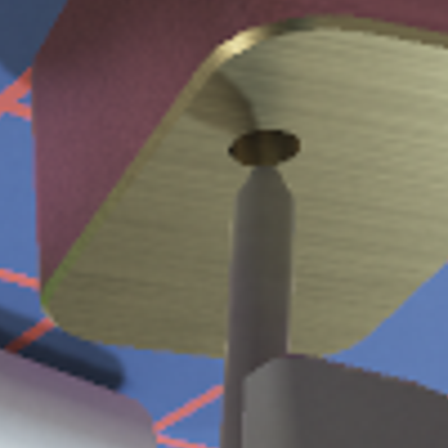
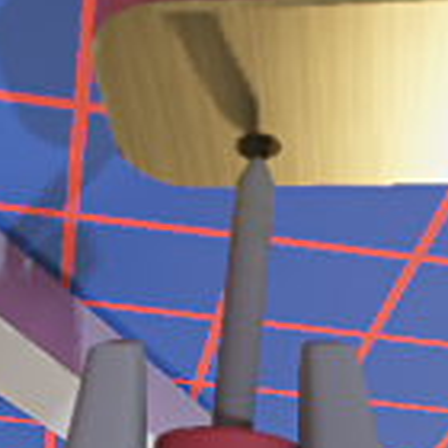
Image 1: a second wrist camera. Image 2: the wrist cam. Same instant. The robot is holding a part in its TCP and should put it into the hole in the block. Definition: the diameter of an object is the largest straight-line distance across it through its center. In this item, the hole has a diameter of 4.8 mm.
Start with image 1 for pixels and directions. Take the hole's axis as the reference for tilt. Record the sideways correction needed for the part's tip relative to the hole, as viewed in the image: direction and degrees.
Left, 6.1°
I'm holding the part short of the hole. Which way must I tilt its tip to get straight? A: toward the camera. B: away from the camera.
A
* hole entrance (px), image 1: (264, 148)
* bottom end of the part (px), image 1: (265, 173)
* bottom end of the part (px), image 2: (257, 162)
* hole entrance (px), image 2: (257, 146)
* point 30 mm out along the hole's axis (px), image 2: (246, 417)
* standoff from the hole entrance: 1.9 mm
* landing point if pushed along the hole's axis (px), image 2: (258, 147)
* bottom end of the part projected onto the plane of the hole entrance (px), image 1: (263, 148)
